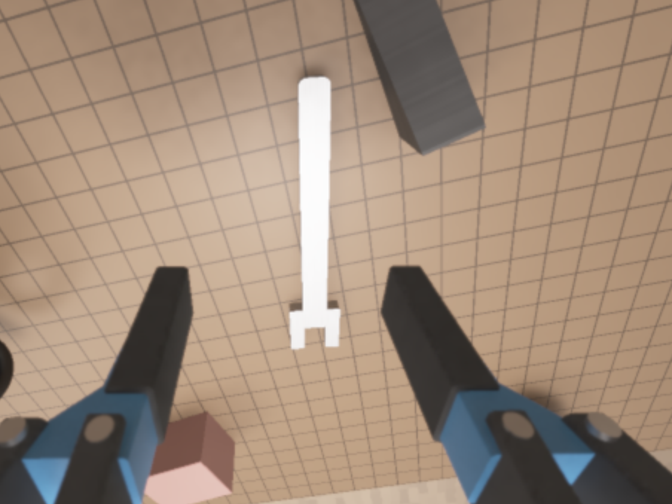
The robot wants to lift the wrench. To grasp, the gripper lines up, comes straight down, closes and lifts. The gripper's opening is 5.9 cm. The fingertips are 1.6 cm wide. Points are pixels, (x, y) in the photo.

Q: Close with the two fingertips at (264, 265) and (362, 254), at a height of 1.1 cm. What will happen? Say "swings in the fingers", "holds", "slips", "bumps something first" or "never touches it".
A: never touches it
